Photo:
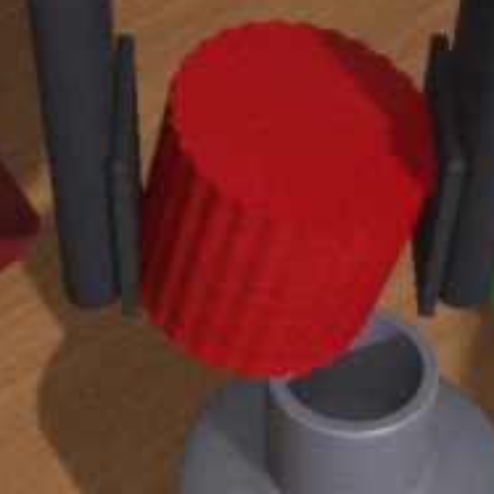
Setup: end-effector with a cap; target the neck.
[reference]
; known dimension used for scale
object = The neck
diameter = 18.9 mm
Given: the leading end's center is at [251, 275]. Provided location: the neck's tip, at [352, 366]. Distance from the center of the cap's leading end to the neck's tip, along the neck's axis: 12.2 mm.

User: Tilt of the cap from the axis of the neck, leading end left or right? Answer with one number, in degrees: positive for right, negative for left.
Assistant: -13
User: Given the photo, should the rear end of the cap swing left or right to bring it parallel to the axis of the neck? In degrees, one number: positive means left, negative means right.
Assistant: +13
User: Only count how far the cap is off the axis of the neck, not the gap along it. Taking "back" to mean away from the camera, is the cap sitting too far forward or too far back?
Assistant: too far back
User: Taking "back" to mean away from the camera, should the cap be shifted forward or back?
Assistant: forward
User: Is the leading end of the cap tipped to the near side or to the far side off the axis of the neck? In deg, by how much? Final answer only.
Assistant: Far side, 4°
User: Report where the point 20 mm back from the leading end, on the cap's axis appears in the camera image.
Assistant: [301, 140]
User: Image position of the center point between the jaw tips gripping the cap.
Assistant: [276, 253]
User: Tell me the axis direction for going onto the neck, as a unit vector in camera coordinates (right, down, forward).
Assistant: [0.02, 0.59, 0.81]
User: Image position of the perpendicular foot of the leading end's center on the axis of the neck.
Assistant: [359, 288]
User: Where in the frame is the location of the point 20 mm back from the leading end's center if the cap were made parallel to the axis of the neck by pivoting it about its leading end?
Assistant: [251, 122]
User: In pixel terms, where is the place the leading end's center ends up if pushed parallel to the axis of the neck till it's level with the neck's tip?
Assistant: [250, 353]
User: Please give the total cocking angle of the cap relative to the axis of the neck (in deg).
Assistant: 14°
